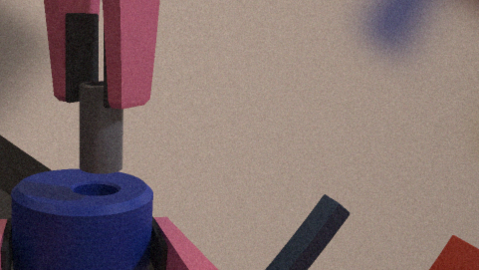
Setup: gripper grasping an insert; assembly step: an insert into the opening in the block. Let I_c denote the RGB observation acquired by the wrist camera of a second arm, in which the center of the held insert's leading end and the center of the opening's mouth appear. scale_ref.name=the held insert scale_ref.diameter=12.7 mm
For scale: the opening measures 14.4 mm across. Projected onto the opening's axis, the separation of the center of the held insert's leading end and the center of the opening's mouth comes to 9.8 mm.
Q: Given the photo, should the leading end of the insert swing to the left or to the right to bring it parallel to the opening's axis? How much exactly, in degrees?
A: 0 degrees
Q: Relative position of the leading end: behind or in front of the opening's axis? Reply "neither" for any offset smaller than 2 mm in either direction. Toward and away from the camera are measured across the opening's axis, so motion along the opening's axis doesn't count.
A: In front
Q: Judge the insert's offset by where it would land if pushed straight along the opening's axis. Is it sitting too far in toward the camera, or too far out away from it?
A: Too far in toward the camera
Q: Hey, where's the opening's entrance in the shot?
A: (95, 188)
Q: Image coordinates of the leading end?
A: (101, 167)
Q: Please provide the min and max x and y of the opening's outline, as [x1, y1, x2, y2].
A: [73, 181, 118, 195]
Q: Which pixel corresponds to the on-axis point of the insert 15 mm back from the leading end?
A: (101, 117)
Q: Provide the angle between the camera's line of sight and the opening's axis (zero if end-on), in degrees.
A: 73
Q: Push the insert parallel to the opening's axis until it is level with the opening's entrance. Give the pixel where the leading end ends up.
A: (100, 198)
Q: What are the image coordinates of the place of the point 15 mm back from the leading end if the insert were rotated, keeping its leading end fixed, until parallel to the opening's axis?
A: (101, 117)
